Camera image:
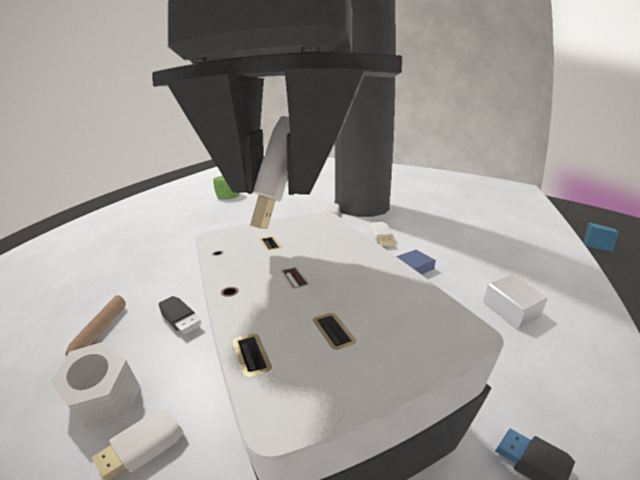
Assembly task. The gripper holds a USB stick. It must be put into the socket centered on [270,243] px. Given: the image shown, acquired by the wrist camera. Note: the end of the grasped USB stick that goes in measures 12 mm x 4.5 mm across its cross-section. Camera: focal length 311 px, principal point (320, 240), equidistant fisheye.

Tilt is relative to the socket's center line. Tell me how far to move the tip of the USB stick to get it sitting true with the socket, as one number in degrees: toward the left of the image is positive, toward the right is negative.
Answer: -20.7°
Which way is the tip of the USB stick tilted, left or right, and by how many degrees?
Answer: Left, 20.7 degrees
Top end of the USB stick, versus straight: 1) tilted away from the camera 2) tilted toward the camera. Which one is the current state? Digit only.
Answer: 1
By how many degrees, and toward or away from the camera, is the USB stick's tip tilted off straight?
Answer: 18.4 degrees, toward the camera.
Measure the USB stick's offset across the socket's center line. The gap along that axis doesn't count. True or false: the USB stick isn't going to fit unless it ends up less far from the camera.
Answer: False
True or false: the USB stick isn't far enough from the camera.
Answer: True
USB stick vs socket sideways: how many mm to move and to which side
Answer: 4 mm, right
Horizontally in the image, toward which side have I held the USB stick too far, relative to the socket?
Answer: The left.
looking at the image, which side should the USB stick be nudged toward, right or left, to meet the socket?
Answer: right
